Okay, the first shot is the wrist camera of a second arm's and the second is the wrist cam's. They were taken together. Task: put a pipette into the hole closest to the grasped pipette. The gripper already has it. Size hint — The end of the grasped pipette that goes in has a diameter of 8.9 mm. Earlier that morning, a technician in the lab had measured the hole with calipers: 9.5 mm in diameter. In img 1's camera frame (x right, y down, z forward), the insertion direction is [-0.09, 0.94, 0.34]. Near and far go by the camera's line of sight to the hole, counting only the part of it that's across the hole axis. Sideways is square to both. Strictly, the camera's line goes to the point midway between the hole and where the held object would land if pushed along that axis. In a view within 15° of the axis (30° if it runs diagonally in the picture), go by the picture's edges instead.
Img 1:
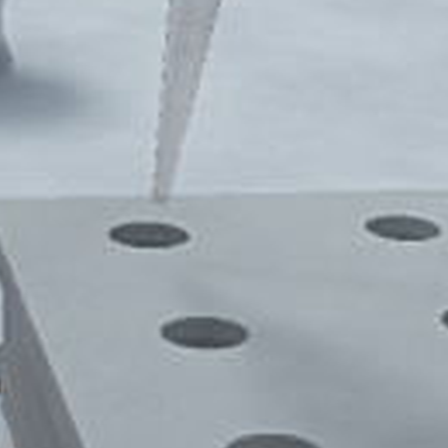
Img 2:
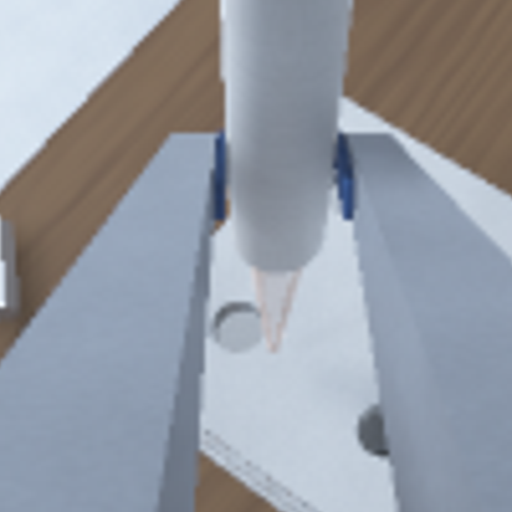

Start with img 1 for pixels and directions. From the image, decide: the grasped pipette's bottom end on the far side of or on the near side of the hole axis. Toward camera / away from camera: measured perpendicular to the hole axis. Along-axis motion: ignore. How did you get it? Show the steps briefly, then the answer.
Img 1: tip at (159, 201), hole at (148, 235)
Img 2: tip at (273, 349), hole at (238, 326)
Let g be the gap along the axis, d the offset away from img 1's camera, and s the offset to the right in img 1
s ≈ 1.1 mm
In img 1 it looks 3.9 mm out along the axis: 0.94 g + 0.33 d = 3.9
In img 2 it looks -5.8 mm out along the axis: 0.37 g + 0.9 d + 0.22 s = -5.8
Solving: g = 7.6 mm, d = -9.8 mm
Final answer: near side

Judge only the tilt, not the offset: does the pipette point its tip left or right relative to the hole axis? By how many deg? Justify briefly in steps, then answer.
Tip at (159, 201)
20 mm back along its center line: (188, 36)
If it were straight, that would be at (166, 28)
The difference has a component of 22.1 px right
At about 9.21 px/mm, that's 22.1 / 9.21 = 2.4 mm
Its top leans asin(2.4 / 20) = 7° that way, so its tip points left
Final answer: 7° left
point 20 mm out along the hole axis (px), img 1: (154, 70)
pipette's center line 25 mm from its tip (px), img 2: (275, 293)
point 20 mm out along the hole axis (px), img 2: (216, 284)
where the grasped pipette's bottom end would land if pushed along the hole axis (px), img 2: (279, 363)
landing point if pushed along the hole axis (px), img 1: (156, 264)
